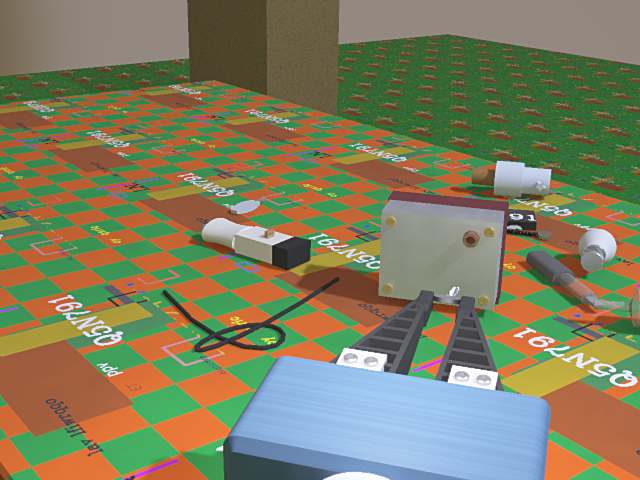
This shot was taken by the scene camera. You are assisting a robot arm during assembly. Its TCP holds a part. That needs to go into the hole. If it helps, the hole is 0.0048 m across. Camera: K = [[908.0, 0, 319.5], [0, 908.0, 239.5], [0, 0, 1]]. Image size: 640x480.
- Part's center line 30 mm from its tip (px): (447,299)
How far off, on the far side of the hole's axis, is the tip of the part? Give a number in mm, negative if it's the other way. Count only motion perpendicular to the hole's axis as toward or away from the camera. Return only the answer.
8.6
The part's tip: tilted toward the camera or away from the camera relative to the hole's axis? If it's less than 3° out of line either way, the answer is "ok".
Away
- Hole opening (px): (470,240)
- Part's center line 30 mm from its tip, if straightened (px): (446,315)
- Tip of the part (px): (455,290)
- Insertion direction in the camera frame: [0.28, -0.33, 0.90]
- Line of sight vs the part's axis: 11°
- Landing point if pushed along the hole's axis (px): (468,255)
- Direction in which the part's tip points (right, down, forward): [0.27, -0.08, 0.96]
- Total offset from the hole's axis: 8.9 mm
